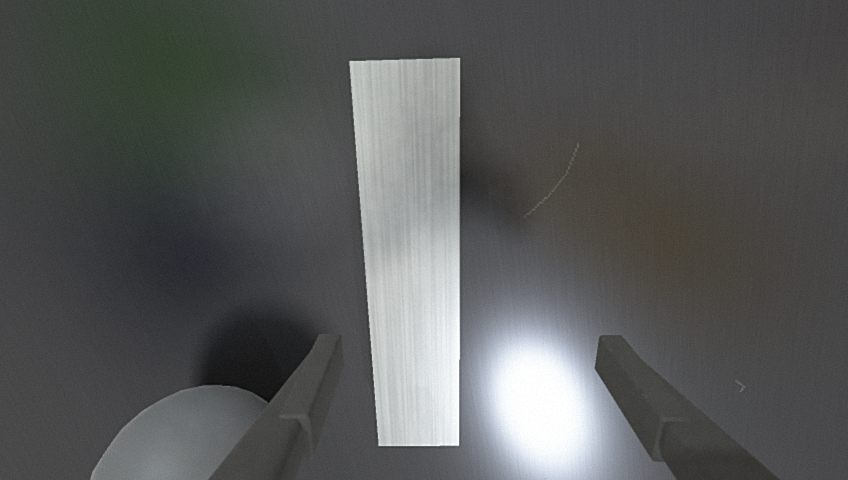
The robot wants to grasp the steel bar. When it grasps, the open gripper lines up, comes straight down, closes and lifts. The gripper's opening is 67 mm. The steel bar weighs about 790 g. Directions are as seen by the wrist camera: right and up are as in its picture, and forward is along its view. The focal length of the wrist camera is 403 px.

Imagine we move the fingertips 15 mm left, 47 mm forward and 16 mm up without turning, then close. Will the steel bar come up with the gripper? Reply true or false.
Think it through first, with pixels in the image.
Open fingertips: (327, 275) and (502, 275)
Their height above the table: 10 mm
Way in: clear.
The fingers overlap it by 11 mm from their tips.
Width at the pads: 32 mm
Once gripped, the pads press on it head-on.
Weight: about 790 g
Center of mass: (413, 271), 2 mm horizontally from the middle of where it's gripped
The pads can hold that.
Answer: true
